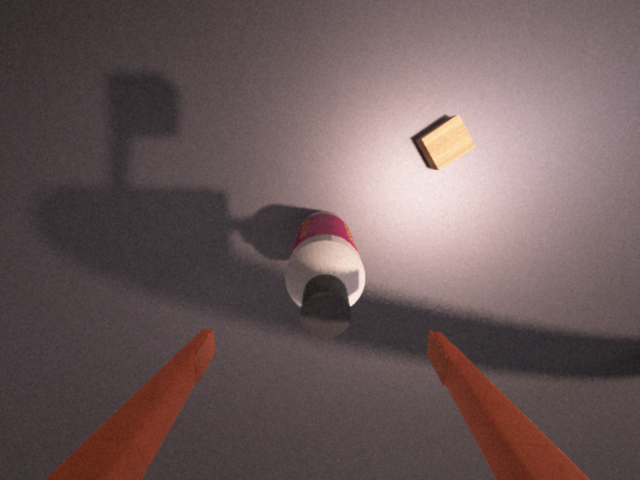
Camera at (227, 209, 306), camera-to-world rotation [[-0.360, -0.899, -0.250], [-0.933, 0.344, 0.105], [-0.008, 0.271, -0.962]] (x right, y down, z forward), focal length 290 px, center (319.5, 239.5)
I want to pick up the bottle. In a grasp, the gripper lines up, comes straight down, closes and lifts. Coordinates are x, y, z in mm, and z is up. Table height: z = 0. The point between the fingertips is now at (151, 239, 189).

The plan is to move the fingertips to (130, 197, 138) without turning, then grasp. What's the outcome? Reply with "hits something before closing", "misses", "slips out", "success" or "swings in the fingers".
hits something before closing

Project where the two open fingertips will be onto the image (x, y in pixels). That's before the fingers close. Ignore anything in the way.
(316, 299) and (472, 300)

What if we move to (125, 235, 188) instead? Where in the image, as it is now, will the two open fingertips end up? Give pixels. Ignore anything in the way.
(246, 380) and (449, 382)

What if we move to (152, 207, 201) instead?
(271, 331) and (513, 334)

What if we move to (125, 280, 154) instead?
(194, 361) and (354, 363)

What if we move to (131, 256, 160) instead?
(221, 347) and (391, 349)

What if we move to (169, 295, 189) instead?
(89, 346) and (299, 348)

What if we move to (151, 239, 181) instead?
(220, 330) and (422, 332)

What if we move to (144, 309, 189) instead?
(94, 395) and (294, 397)

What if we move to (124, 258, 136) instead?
(234, 333) and (382, 335)
